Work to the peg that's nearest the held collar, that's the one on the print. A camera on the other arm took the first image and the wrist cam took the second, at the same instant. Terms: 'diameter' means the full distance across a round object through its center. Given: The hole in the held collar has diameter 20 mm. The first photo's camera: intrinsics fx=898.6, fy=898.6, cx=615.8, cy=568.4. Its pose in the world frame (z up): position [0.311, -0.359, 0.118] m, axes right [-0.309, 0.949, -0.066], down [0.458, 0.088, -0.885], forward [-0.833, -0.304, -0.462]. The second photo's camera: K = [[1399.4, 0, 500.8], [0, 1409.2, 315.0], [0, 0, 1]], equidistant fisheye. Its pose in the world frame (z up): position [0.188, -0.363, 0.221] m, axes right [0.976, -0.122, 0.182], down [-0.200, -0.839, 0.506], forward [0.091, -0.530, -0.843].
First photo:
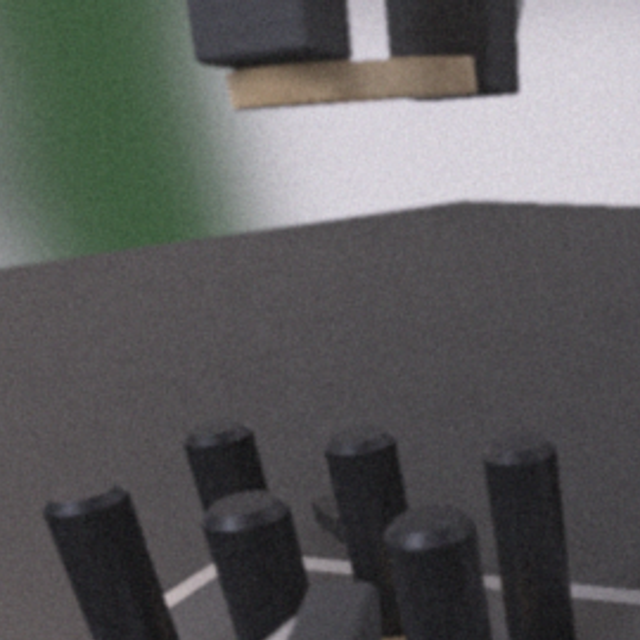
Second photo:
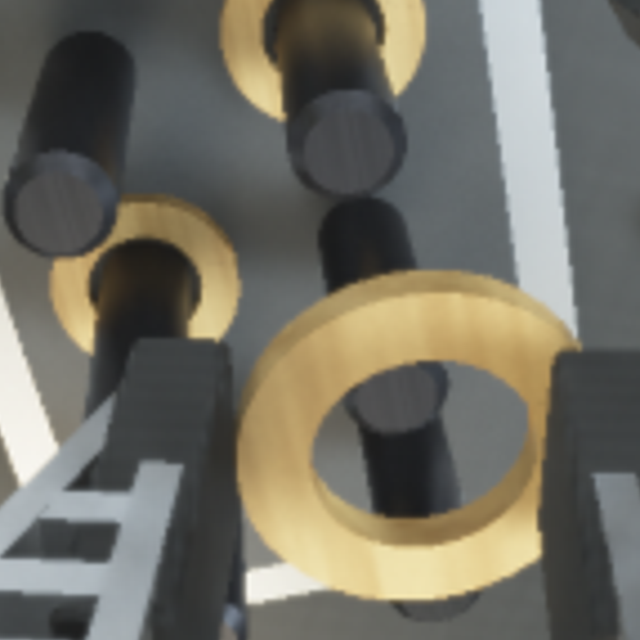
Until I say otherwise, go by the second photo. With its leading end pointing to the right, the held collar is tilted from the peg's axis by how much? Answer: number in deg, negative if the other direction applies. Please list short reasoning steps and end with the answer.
Leading end at [418, 430]
10 mm back along its center line: [435, 499]
If it were straight, that would be at [434, 500]
The difference has a component of 0.5 px to the right
At about 12.06 px/mm, that's 0.5 / 12.06 = 0.0 mm
Its rear end leans asin(0.0 / 10) = 0° that way
=> 0
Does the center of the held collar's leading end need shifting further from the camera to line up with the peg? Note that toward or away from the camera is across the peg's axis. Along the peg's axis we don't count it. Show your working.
The second photo: leading end at [418, 430], peg at [348, 152]
The first photo: leading end at [358, 101], peg at [428, 518]
Let g be the gap along the axis, d the offset away from the second photo's camera, and s the offset to the right in the second photo
s ≈ 0.8 mm
In the second photo it looks 25.1 mm out along the axis: 0.41 g + 0.91 d - 0.01 s = 25.1
In the first photo it looks 57.8 mm out along the axis: 0.92 g + 0.2 d - 0.33 s = 57.8
Solving: g = 63.3 mm, d = -0.9 mm
=> Yes
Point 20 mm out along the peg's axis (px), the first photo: [408, 404]
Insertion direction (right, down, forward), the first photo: [0.07, 0.88, 0.46]
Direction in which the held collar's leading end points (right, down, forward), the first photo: [0.07, 0.88, 0.47]
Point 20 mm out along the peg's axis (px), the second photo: [363, 222]
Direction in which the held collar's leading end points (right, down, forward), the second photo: [-0.19, -0.50, 0.84]
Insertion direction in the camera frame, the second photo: [-0.18, -0.51, 0.84]
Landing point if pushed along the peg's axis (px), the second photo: [353, 142]
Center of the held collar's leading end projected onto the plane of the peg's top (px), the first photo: [432, 520]
